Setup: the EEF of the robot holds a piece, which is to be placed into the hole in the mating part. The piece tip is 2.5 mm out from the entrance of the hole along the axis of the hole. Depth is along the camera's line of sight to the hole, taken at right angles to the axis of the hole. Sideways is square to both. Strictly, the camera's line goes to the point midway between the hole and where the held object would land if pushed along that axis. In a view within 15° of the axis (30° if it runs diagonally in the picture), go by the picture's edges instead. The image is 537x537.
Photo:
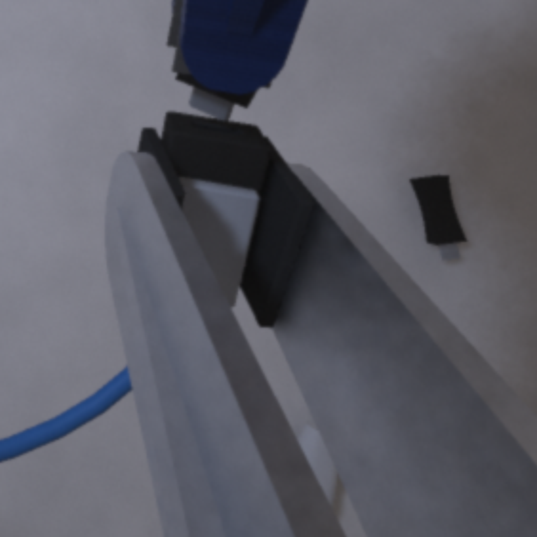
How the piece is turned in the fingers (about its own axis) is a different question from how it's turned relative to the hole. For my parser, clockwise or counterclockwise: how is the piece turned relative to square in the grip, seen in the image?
clockwise

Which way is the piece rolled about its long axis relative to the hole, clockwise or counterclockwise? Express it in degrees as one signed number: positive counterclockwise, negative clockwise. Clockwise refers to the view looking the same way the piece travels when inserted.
-22.8

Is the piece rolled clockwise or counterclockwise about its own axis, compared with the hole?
Clockwise

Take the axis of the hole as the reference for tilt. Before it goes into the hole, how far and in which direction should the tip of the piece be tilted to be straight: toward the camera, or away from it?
21.3° toward the camera

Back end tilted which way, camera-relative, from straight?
Toward the camera.

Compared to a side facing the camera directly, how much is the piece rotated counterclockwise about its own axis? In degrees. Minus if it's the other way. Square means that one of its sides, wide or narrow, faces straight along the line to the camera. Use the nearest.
-8.8

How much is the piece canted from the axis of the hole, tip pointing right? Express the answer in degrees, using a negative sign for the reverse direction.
-4.5

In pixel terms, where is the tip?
(208, 111)

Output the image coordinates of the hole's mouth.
(216, 127)

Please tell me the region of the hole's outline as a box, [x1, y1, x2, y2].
[192, 122, 240, 133]

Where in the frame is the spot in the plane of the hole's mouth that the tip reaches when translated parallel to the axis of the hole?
(205, 125)
